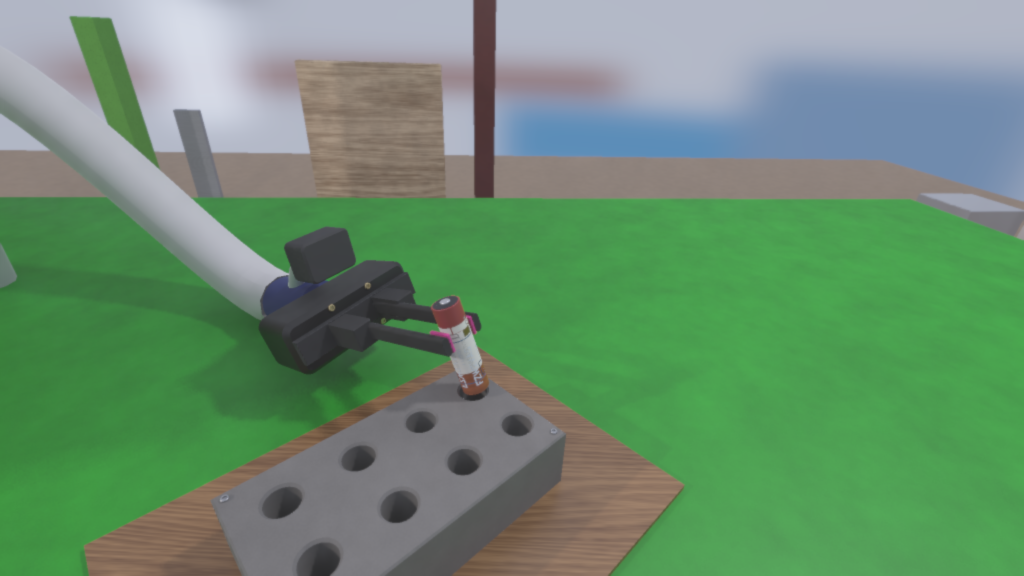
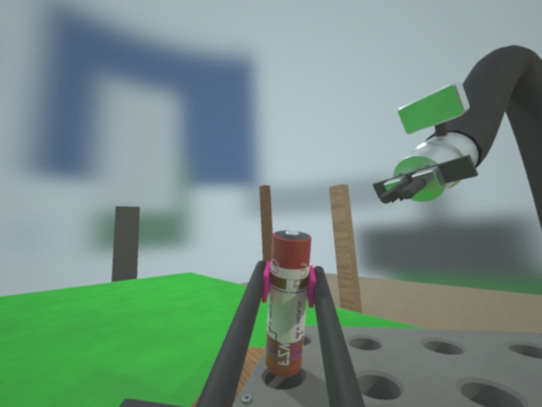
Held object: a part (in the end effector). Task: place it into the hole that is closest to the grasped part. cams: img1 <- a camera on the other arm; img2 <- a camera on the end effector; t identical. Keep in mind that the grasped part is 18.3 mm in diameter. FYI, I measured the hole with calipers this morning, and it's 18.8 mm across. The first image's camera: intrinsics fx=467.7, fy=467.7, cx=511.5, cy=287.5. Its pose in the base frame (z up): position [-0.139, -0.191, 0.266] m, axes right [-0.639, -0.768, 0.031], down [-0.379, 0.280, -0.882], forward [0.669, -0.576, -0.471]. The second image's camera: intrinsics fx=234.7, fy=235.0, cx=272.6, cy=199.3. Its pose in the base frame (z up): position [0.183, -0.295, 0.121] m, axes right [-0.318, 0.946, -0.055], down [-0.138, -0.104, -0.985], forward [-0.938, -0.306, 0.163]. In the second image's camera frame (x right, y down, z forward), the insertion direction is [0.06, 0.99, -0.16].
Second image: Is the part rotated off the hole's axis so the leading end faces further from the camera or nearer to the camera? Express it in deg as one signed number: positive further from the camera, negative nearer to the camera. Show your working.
If it were straight, the part would be seen about 65° from end-on
It's seen about 49° from end-on
Its top leans 65 - 49 = 16° nearer to the camera, so its leading end points further from the camera
So: 16
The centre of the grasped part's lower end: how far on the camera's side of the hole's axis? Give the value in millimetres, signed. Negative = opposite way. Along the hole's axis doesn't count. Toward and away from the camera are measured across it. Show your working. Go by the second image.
The second image: leading end at (283, 361), hole at (283, 375)
The first image: leading end at (476, 386), hole at (473, 389)
Let g be the gap along the axis, d the offset away from the second image's camera, and s the offset to the right in the second image
s ≈ 0.2 mm
In the second image it looks 5.5 mm out along the axis: 0.89 g + 0.46 d = 5.5
In the first image it looks 2.1 mm across the axis (right is positive): 0.8 d - 0.6 s = 2.1
Solving: g = 4.7 mm, d = 2.8 mm
So: -2.8
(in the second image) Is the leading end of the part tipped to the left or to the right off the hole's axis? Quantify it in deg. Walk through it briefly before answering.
Leading end at (283, 361)
50 mm back along its center line: (289, 265)
If it were straight, that would be at (277, 258)
The difference has a component of 11.5 px to the right
At about 1.98 px/mm, that's 11.5 / 1.98 = 5.8 mm
Its top leans asin(5.8 / 50) = 7° that way, so its leading end points to the left
So: 7° left
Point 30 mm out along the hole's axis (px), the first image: (472, 353)
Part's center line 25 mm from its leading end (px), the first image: (465, 355)
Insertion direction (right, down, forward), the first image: [-0.03, 0.88, 0.47]
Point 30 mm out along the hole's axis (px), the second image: (279, 309)
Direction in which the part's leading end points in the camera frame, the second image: [-0.06, 0.99, 0.11]
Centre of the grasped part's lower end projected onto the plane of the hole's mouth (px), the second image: (283, 372)
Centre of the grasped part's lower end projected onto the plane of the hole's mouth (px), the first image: (476, 391)
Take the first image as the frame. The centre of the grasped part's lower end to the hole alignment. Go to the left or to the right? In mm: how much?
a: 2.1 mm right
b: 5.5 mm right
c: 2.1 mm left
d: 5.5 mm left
c
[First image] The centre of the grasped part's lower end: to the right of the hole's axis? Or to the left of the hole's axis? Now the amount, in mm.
2.1 mm right
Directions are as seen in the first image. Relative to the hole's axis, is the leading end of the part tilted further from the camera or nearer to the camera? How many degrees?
4° nearer
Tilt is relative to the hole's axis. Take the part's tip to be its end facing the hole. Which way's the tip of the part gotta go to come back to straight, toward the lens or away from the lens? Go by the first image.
Away
